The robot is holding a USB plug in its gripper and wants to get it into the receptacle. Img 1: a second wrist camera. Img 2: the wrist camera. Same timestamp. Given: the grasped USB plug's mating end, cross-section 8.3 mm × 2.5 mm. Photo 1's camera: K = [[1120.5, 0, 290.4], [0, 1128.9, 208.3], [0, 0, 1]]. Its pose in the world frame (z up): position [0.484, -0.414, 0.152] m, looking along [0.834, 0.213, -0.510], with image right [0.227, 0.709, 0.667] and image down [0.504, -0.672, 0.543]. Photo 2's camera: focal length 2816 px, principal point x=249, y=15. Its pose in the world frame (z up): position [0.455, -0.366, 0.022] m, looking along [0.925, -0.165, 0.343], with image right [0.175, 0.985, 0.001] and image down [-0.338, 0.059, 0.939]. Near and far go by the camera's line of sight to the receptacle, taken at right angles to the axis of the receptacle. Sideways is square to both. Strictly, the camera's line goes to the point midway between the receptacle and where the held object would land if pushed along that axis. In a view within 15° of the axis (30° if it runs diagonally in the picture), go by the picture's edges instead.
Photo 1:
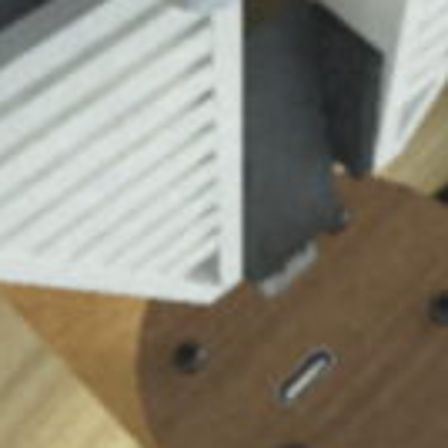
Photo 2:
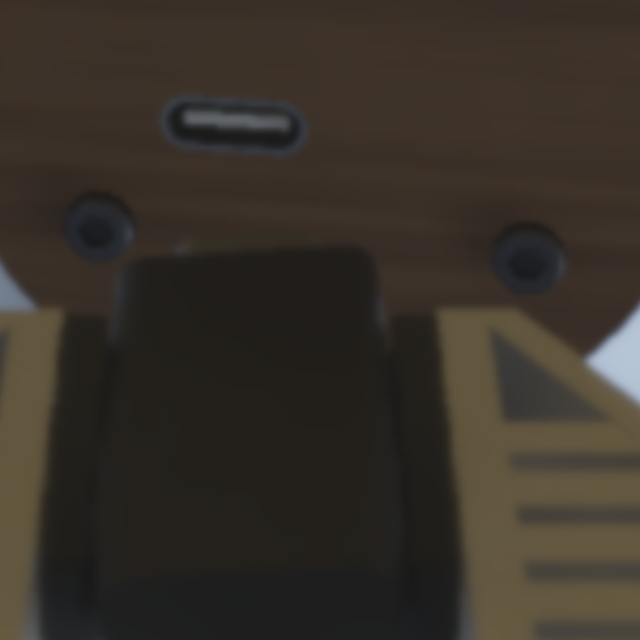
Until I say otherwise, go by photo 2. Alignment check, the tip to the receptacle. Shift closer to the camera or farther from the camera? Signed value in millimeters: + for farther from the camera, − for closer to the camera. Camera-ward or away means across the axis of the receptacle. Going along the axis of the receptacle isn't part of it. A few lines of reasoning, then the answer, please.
Photo 2: tip at x=249, y=252, receptacle at x=233, y=125
Photo 1: tip at x=288, y=271, receptacle at x=304, y=376
Let g be the gap along the axis, d the offset away from photo 2's camera, and s the offset to the right in photo 2
s ≈ 4.0 mm
In photo 2 it looks 6.1 mm out along the axis: 0.42 g + 0.91 d - 0.02 s = 6.1
In photo 1 it looks 11.4 mm out along the axis: 0.43 g - 0.9 d - 0.1 s = 11.4
Solving: g = 21.2 mm, d = -3.0 mm
=> +3.0
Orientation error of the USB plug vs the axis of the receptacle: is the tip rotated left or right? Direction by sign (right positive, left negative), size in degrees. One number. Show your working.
Tip at x=249, y=252
30 mm back along its center line: x=249, y=520
If it were straight, that would be at x=135, y=522
The difference has a component of 102.2 px right
At about 21.69 px/mm, that's 102.2 / 21.69 = 4.7 mm
Its rear end leans asin(4.7 / 30) = 9° that way, so its tip points left
=> -9
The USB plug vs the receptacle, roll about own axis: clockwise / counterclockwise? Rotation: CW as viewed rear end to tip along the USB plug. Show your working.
Across its tip, its midline runs from x=176, y=257 to x=322, y=248
Matched to the receptacle, that would run from x=176, y=252 to x=322, y=252
So it's rolled about 4° counterclockwise
=> Counterclockwise
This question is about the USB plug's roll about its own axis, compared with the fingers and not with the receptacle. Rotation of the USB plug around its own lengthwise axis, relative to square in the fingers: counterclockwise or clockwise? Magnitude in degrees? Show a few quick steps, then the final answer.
Across its tip, its midline runs from x=176, y=257 to x=322, y=248
Square in the fingers, that would run from x=176, y=252 to x=322, y=252
So it's rolled about 4° counterclockwise
=> 4° counterclockwise
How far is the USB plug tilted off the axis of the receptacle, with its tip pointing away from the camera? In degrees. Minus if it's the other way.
+5
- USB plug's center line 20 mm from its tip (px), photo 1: x=266, y=158
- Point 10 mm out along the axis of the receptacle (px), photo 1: x=287, y=345
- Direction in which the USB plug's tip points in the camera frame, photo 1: [0.11, 0.62, 0.78]
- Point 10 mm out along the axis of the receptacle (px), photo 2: x=203, y=187
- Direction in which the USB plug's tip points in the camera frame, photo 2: [0.00, -0.33, 0.94]
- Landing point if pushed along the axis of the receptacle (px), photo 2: x=308, y=113
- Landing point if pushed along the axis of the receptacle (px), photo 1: x=324, y=345
